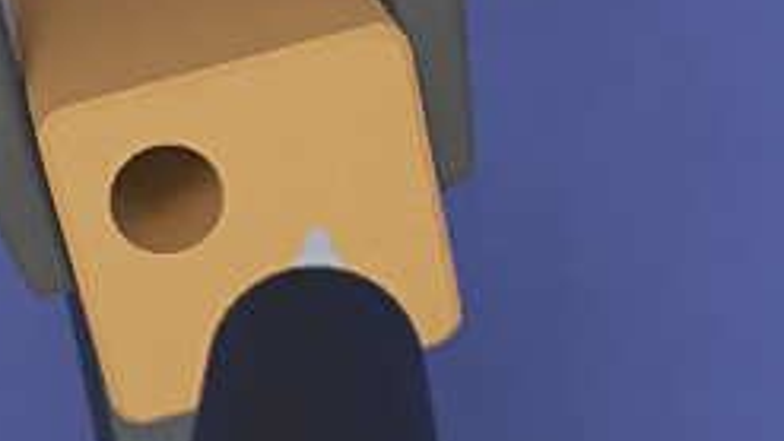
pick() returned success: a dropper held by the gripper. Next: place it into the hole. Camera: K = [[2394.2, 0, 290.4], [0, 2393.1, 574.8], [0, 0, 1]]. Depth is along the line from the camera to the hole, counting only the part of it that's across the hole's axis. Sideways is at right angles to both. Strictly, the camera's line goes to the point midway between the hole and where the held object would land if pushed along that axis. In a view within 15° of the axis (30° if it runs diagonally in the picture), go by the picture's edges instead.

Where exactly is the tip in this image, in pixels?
[318, 238]
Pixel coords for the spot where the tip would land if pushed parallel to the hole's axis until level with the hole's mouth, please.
[281, 164]
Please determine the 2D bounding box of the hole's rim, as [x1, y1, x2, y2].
[109, 144, 223, 253]
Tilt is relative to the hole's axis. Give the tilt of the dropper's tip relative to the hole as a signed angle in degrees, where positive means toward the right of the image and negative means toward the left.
+5.8°
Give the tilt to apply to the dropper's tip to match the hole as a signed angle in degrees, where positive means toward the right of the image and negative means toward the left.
-5.8°
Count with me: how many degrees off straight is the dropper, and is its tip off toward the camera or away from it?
13.9 degrees, away from the camera.
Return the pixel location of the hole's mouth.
[166, 199]
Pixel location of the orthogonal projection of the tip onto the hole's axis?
[194, 276]
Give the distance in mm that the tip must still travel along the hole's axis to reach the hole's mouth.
19.0 mm
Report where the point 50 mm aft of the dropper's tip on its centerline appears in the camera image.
[315, 377]
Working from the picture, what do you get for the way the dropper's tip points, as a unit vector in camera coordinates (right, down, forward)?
[0.01, -0.32, 0.95]
